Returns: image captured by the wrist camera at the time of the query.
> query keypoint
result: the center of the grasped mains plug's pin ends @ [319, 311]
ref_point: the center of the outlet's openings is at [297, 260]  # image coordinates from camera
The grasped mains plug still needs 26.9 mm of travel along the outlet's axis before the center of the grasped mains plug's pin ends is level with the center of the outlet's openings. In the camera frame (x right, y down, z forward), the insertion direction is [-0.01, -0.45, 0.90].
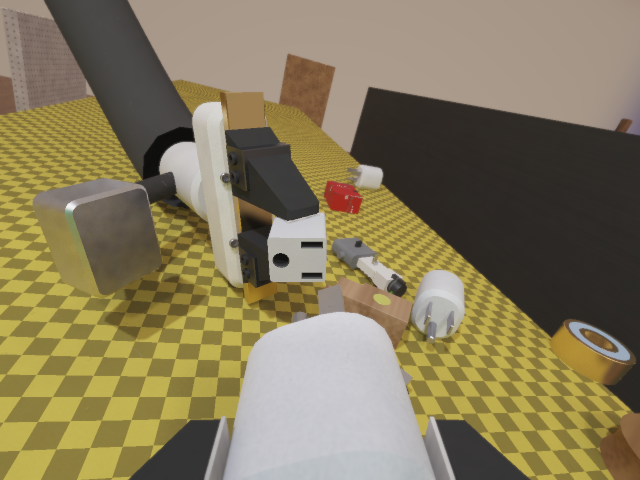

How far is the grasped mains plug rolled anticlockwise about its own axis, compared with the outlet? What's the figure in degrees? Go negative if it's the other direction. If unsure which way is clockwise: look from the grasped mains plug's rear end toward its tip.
20
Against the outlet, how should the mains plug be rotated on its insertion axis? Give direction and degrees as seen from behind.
Clockwise 20°
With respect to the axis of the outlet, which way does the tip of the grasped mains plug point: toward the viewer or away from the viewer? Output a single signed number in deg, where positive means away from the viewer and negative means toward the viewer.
1
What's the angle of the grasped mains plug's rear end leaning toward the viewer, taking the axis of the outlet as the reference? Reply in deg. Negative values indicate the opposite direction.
1
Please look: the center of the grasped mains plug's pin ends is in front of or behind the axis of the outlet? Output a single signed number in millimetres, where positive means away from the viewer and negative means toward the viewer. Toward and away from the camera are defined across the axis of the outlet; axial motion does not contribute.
0.6
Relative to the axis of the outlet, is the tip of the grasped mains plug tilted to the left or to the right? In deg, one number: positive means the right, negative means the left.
-1
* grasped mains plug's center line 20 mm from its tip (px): [322, 367]
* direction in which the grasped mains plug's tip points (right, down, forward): [-0.03, -0.44, 0.90]
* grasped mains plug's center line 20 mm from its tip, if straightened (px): [320, 367]
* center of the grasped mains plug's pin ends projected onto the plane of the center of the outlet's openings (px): [319, 263]
